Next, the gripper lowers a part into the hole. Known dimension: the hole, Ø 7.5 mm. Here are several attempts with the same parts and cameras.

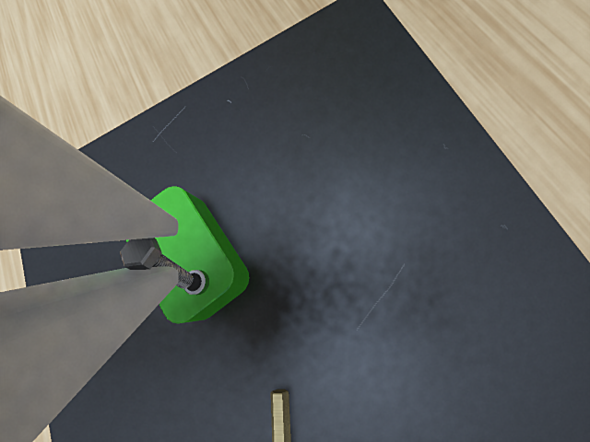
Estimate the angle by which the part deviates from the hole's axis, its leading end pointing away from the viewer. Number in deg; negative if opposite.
-1
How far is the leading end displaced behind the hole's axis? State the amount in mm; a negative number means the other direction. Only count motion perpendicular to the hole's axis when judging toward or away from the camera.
-7.1
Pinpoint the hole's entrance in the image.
[193, 282]

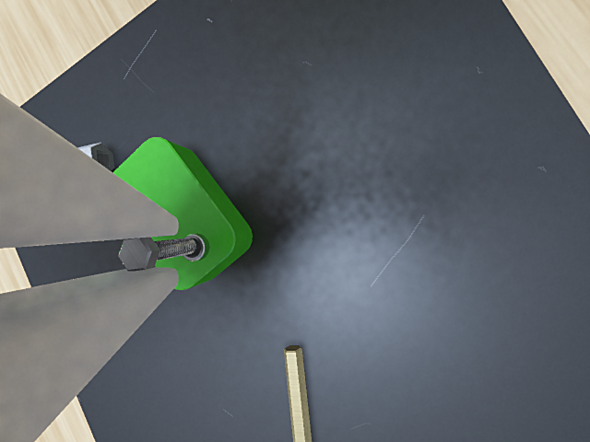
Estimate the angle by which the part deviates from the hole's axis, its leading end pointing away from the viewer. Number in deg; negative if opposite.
0
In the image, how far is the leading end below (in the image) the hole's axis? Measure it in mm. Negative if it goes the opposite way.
-0.8
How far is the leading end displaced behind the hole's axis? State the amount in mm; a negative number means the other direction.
-1.4
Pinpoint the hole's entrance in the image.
[191, 247]

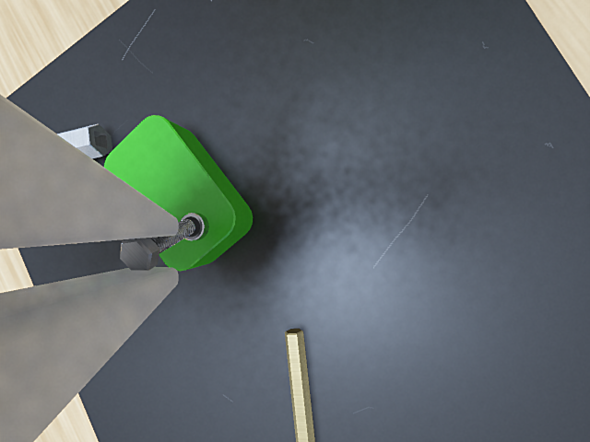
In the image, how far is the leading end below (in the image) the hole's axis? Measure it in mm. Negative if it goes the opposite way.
-0.1
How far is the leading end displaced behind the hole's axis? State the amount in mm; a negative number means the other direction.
-0.3
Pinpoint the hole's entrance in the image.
[190, 226]

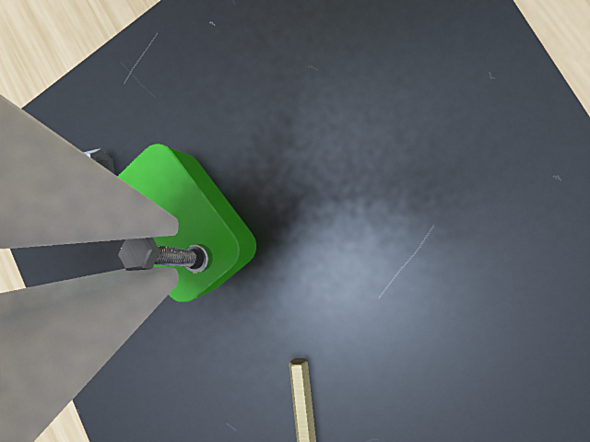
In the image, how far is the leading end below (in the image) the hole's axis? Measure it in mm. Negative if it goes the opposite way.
-0.6
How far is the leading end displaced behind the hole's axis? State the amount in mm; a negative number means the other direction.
1.3
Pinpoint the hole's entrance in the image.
[194, 259]

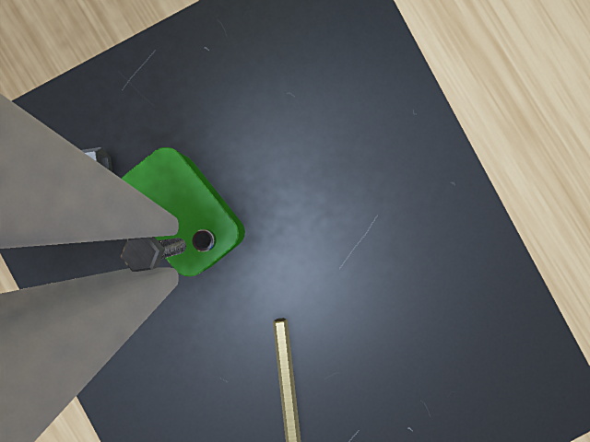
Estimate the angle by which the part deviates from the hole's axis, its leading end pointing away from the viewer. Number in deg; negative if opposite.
0
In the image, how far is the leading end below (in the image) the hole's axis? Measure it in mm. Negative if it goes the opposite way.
0.0
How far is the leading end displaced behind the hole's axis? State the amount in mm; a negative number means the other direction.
0.0
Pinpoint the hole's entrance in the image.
[202, 240]

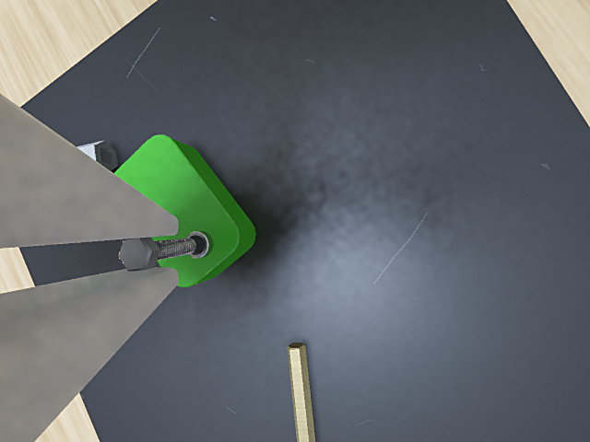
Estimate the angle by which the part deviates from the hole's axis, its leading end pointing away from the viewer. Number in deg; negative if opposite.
0
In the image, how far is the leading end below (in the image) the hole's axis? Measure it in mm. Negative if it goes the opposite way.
0.0
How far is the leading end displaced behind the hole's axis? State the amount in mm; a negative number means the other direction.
0.0
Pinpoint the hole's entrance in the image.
[195, 245]
